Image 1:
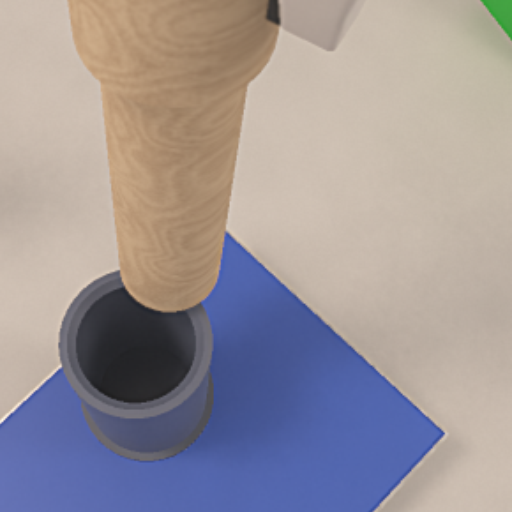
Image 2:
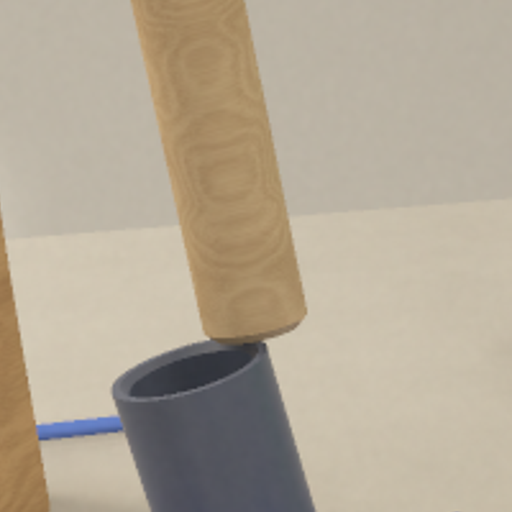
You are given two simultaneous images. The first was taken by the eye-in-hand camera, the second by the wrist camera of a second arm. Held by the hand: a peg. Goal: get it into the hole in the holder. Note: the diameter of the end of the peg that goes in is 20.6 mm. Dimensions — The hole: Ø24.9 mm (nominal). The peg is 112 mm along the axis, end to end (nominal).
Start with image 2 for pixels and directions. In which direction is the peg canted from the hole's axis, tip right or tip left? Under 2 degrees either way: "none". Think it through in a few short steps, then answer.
Tip at (256, 331)
50 mm back along its center line: (204, 84)
If it were straight, that would be at (185, 91)
The difference has a component of 21.2 px right
At about 5.37 px/mm, that's 21.2 / 5.37 = 3.9 mm
Its back end leans asin(3.9 / 50) = 4° that way, so its tip points left
So: Left
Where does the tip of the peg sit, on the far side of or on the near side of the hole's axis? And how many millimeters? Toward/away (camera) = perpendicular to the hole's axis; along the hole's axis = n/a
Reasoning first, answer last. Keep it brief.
Image 2: tip at (256, 331), hole at (187, 367)
Image 1: tip at (169, 269), hole at (135, 341)
Let g be the gap along the axis, d the offset away from image 2's camera, and s the offset to the right in image 2
s ≈ 15.0 mm
In image 2 it looks 3.0 mm out along the axis: 0.96 g + 0.29 d - 0.01 s = 3.0
In image 1 it looks 13.0 mm out along the axis: 0.25 g + 0.87 d + 0.42 s = 13.0
Solving: g = 1.0 mm, d = 7.4 mm
So: Far side, 7.4 mm
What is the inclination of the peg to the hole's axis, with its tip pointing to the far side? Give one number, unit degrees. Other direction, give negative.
-3
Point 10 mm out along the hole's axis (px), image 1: (132, 328)
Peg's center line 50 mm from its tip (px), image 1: (172, 136)
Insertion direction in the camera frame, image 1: [0.05, 0.34, 0.94]
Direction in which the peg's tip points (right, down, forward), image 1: [0.02, 0.42, 0.91]
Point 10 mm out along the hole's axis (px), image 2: (173, 321)
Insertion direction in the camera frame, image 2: [0.33, 0.92, 0.23]
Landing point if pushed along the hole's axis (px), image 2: (258, 336)
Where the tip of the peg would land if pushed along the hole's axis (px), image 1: (169, 270)
